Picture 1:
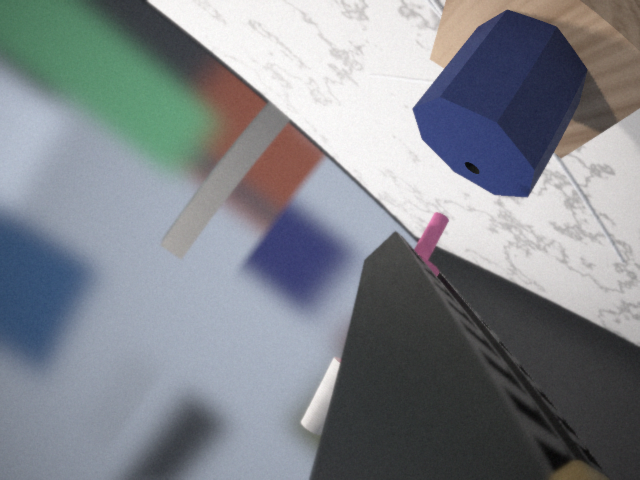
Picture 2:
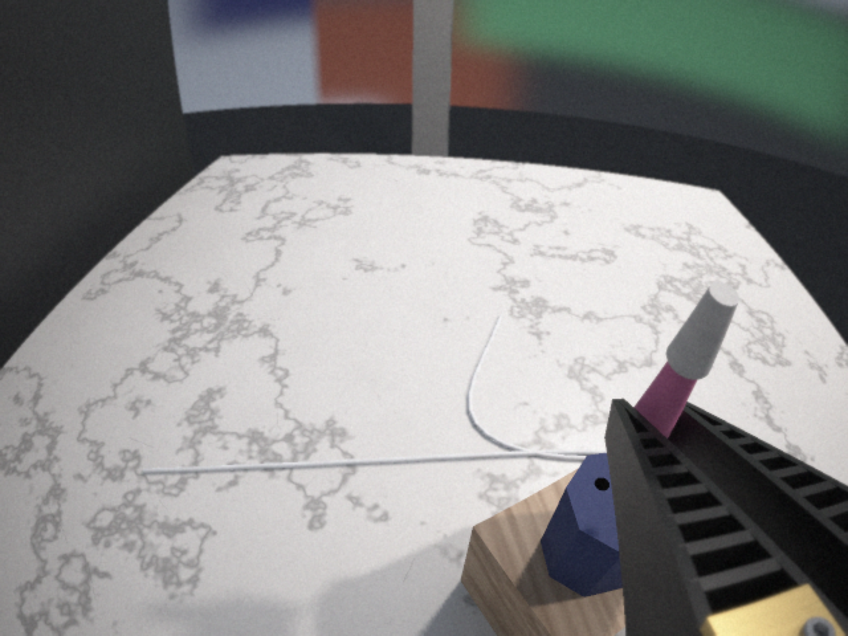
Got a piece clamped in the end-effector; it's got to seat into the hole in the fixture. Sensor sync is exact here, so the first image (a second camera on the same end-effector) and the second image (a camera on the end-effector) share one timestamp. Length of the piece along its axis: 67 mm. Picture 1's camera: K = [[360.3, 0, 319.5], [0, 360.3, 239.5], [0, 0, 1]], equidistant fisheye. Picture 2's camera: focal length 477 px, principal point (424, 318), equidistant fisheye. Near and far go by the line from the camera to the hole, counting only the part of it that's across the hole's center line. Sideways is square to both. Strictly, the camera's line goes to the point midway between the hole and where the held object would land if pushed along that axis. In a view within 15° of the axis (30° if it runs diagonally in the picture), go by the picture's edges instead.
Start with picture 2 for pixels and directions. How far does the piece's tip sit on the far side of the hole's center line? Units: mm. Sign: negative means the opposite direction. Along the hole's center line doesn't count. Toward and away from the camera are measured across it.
-1.9
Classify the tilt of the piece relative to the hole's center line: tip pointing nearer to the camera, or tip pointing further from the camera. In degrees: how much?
8° further
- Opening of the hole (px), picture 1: (472, 168)
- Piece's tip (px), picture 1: (441, 216)
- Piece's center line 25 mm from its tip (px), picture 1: (397, 295)
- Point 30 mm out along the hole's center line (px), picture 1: (414, 248)
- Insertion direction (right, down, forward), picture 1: [0.62, -0.79, 0.01]
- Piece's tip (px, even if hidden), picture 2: (626, 458)
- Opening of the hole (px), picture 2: (602, 484)
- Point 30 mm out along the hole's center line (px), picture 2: (632, 426)
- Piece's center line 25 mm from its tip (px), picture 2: (655, 413)
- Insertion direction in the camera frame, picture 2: [-0.02, 0.78, 0.62]
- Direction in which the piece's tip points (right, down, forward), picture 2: [0.04, 0.68, 0.73]
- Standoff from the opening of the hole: 18.7 mm
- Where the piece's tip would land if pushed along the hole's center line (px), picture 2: (607, 492)
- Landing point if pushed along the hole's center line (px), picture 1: (477, 166)
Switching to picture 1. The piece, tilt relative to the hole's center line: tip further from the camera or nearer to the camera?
Further
